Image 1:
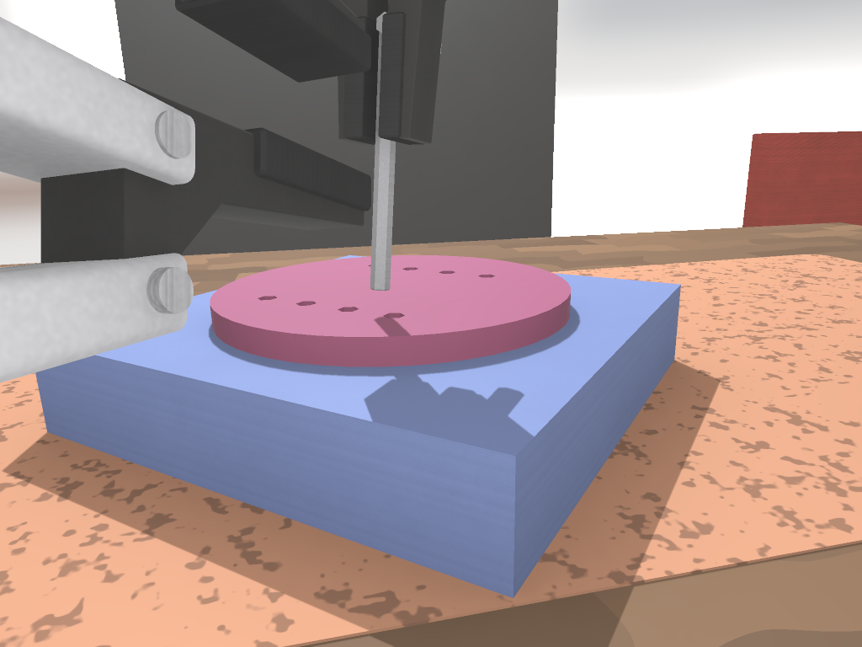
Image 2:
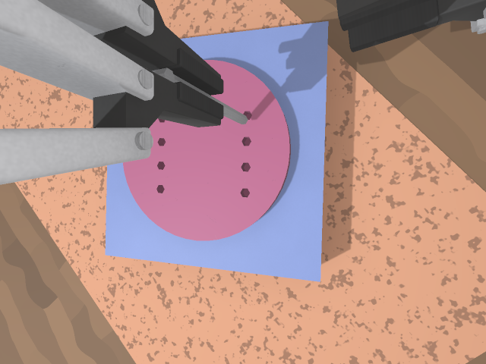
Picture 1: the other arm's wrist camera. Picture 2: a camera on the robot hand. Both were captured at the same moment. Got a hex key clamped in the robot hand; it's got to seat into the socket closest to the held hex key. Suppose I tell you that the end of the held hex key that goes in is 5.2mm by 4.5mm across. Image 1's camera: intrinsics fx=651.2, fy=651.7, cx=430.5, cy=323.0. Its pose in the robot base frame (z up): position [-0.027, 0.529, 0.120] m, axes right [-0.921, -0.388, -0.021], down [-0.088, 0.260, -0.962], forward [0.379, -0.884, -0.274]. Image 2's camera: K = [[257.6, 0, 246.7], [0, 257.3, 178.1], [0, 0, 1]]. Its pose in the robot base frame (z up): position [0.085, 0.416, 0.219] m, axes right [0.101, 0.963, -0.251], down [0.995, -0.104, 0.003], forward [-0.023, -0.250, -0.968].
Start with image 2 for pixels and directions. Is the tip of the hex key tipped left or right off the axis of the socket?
Right
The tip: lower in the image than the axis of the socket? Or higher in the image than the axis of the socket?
Lower
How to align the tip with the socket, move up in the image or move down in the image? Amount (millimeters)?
4.1 mm up
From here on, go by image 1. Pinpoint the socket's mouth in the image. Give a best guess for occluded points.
(393, 315)
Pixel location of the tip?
(380, 289)
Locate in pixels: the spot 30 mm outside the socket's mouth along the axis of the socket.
(389, 198)
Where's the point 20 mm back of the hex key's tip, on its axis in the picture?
(382, 211)
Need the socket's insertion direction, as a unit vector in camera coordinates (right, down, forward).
[0.02, 0.96, 0.27]
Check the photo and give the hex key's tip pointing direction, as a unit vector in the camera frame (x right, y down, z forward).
[-0.05, 0.99, 0.16]
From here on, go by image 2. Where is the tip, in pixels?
(243, 120)
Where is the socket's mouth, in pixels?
(247, 115)
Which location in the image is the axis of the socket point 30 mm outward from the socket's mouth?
(230, 100)
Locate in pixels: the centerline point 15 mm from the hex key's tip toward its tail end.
(231, 113)
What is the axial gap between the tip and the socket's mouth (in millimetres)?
6.4
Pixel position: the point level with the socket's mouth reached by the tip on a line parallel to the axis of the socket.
(246, 122)
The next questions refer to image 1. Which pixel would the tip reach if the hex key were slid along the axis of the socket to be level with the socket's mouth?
(381, 313)
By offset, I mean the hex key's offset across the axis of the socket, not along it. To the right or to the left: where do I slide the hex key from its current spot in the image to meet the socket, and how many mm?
To the right, 3.3 mm
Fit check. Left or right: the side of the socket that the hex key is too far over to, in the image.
Left
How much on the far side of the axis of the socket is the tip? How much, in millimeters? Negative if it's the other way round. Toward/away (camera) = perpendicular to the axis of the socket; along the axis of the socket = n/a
2.4
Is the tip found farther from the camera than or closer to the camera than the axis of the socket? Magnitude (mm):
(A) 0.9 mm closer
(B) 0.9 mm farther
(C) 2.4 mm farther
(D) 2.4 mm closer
C
